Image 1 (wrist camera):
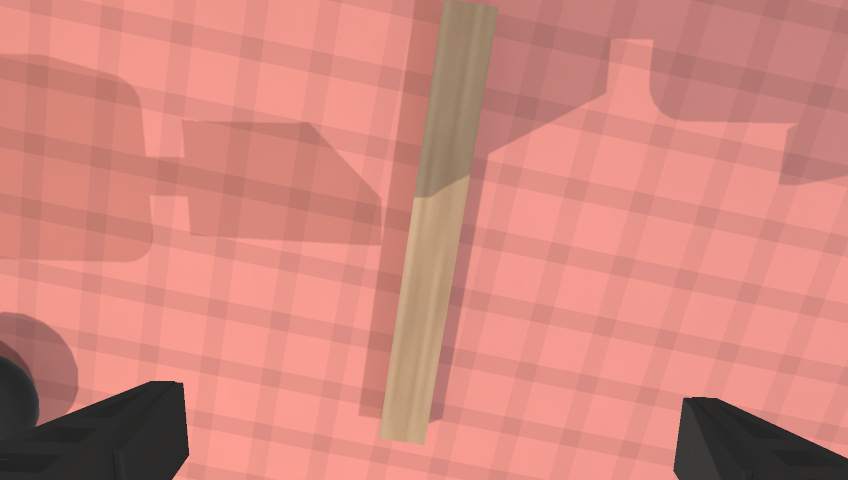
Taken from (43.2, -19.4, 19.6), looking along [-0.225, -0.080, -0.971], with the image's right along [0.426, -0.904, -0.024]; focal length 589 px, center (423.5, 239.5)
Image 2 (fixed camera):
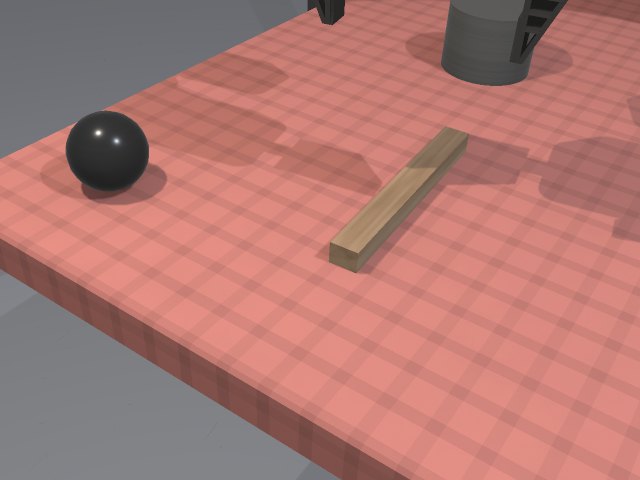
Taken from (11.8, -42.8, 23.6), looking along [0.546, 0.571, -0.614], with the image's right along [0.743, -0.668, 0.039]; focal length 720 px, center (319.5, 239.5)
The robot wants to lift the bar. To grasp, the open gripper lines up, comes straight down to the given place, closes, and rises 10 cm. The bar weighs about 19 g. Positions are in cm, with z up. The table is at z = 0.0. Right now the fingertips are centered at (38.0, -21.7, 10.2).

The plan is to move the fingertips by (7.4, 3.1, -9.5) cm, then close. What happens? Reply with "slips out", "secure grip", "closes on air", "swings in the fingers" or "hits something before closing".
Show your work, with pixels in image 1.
Open fingertips: (304, 16) and (591, 21)
Their height above the table: 0.7 cm
Way in: clear.
The fingers overlap it by 0.6 cm from their tips.
Width at the pads: 1.6 cm
Once gripped, the pads press on it head-on.
Weight: about 19 g
Center of mass: (433, 237), 6.8 cm horizontally from the middle of where it's gripped
The pads can hold that.
Answer: secure grip

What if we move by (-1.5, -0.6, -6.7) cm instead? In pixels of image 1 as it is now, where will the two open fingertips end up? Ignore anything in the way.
(281, 348) and (576, 356)

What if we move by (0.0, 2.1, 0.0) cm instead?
(77, 371) and (572, 386)

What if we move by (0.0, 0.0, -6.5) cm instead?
(281, 298) and (587, 306)

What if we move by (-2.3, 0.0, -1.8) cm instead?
(185, 461) and (587, 474)

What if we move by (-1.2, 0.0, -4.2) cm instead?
(239, 370) and (585, 380)

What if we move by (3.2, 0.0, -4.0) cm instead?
(303, 218) and (680, 227)
